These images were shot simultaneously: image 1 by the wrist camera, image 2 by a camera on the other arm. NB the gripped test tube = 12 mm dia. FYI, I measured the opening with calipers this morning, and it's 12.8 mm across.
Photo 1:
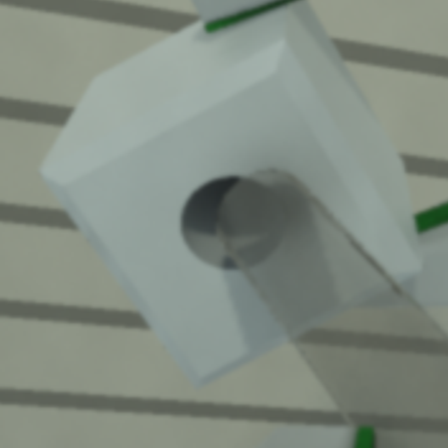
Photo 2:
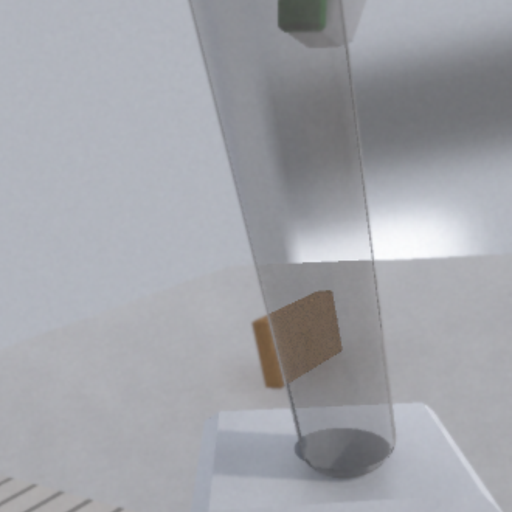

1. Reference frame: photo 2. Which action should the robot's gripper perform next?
Tilt the gripped test tube's back end 8 deg right and 20 deg away from the camera, pivoting on its tip. Shift the gripped test tube 0.9 mm left and 4.2 mm away from the camera. Then slide it straight in.
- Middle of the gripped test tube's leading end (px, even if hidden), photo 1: (262, 212)
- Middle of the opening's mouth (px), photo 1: (233, 223)
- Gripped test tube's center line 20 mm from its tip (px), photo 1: (323, 286)
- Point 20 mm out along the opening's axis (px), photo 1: (220, 305)
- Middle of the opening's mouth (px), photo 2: (342, 447)
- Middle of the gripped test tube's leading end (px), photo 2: (349, 446)
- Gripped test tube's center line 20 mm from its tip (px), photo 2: (324, 314)
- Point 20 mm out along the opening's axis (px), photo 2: (343, 298)
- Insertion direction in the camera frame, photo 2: [0.00, 0.94, 0.34]
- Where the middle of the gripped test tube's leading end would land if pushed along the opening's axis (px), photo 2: (349, 461)
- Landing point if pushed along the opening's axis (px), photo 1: (262, 205)

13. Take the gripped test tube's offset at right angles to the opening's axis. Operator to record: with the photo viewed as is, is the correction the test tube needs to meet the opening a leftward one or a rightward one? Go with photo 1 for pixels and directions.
Leftward

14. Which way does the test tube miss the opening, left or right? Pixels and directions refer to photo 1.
right

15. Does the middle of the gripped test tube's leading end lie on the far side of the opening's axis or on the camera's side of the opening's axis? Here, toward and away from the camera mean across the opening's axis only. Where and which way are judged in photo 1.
Camera's side

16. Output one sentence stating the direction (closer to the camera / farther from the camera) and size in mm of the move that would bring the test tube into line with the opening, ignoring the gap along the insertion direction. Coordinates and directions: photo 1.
Move it 2.9 mm farther from the camera.
